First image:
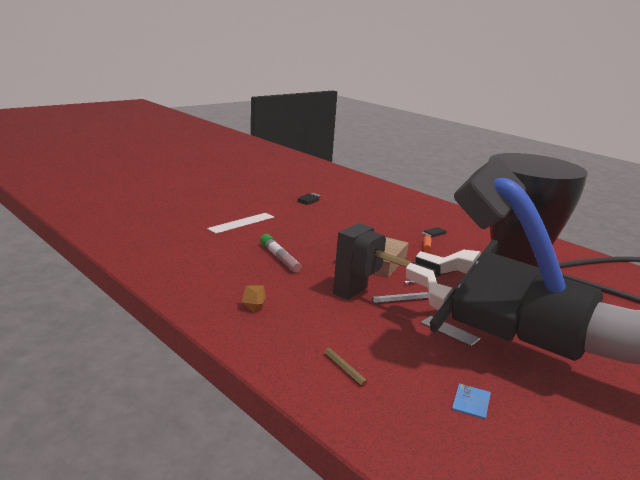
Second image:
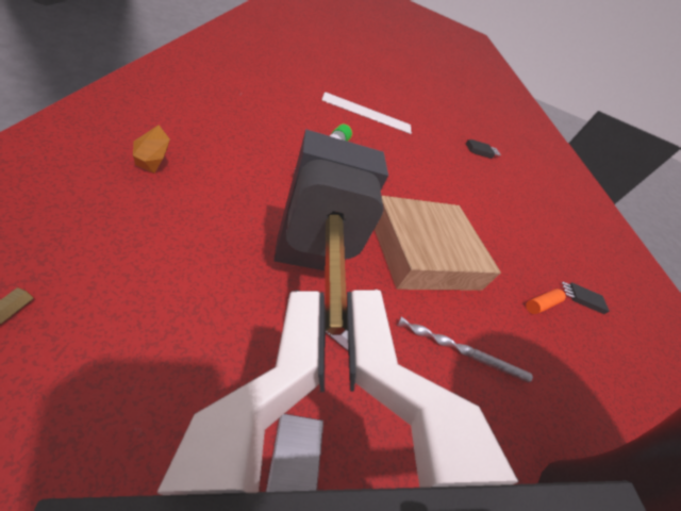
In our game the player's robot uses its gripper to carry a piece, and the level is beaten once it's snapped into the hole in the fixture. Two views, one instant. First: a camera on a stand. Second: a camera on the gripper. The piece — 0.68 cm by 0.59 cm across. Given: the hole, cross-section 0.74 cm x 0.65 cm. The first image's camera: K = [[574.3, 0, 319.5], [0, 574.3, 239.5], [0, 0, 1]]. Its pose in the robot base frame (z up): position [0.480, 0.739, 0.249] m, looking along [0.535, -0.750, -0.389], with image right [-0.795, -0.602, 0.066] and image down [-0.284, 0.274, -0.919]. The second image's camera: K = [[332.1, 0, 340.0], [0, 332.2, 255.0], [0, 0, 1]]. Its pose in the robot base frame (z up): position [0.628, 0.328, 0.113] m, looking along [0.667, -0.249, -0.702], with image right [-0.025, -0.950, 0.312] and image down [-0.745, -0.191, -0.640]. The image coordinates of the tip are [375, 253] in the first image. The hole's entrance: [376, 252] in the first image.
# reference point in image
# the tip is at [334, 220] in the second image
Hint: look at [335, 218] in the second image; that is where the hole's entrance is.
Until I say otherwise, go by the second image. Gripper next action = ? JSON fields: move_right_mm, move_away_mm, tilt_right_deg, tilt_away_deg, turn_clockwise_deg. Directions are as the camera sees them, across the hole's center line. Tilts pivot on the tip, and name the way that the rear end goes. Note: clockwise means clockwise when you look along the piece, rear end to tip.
{"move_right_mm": 0.6, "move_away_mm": -0.6, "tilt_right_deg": 0, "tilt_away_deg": 0, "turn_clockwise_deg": 18}
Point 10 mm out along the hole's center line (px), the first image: [385, 255]
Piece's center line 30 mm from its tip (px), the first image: [403, 262]
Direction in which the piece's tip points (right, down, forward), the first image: [-0.80, -0.28, 0.54]
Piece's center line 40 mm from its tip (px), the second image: [335, 304]
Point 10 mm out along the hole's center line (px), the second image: [336, 236]
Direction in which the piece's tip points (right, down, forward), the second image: [-0.03, -0.74, 0.67]
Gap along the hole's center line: 0.2 mm
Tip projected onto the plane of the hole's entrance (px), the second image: [334, 219]
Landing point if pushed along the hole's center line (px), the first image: [375, 253]
